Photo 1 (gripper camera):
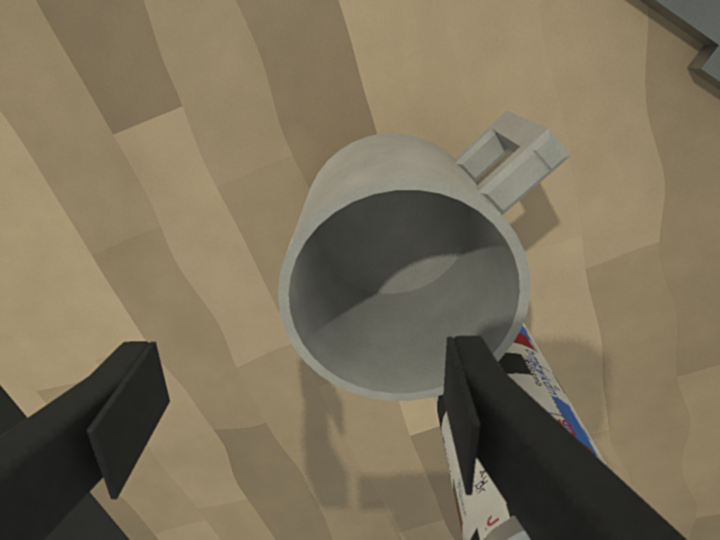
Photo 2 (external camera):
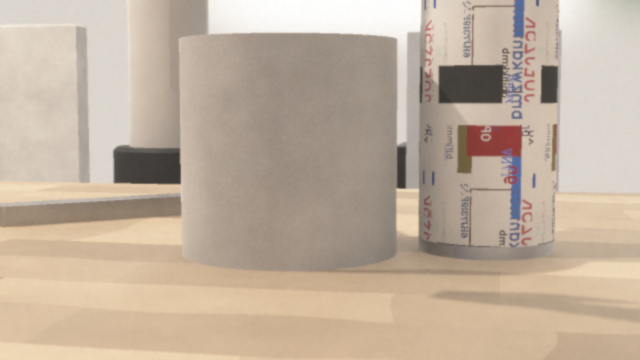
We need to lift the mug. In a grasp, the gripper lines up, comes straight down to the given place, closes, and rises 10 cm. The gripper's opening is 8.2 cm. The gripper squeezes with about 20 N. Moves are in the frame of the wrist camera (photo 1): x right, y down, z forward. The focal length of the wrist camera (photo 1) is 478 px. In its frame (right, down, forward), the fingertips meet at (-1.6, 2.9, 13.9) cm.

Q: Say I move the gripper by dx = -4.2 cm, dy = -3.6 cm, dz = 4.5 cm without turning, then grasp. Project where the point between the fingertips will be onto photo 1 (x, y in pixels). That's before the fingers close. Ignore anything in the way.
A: (207, 251)

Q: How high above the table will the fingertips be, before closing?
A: 5.1 cm

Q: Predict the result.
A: It's held firmly, and lifts cleanly.
